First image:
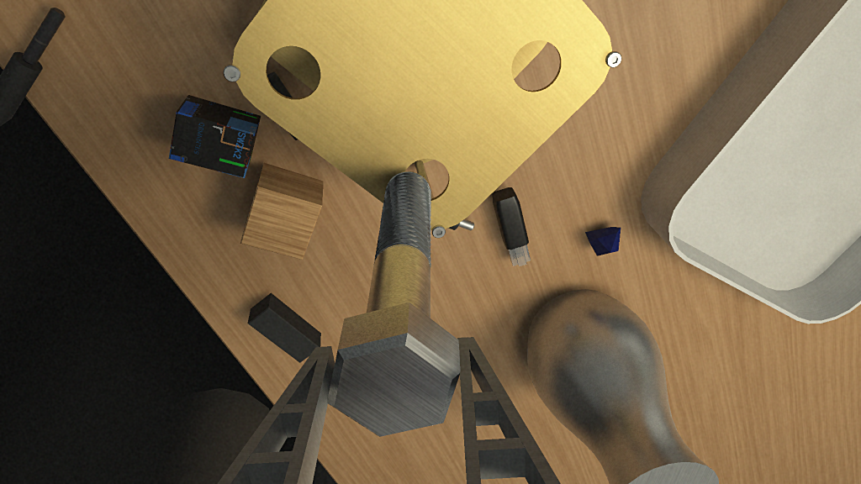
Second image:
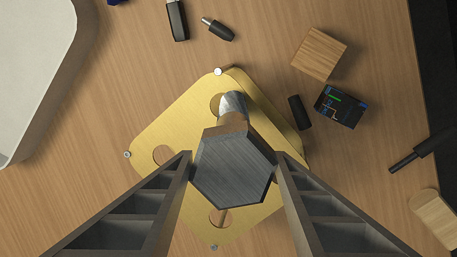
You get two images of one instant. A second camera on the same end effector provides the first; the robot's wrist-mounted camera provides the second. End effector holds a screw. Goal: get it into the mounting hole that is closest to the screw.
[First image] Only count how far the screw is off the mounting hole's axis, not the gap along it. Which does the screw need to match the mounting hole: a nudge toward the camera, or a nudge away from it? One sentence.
It needs a nudge toward the camera.
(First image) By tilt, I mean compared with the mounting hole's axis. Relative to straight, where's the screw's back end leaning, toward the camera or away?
It's leaning toward the camera.
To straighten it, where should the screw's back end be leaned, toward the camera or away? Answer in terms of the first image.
It should be leaned away from the camera.
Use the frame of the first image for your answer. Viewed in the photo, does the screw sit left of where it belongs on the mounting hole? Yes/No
Yes
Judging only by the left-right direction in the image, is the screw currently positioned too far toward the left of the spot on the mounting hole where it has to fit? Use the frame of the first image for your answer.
Yes
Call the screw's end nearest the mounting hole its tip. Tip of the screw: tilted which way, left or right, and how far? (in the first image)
7° to the right
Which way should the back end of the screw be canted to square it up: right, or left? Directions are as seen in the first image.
It should be canted right.
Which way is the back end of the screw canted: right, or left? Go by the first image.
It's canted left.
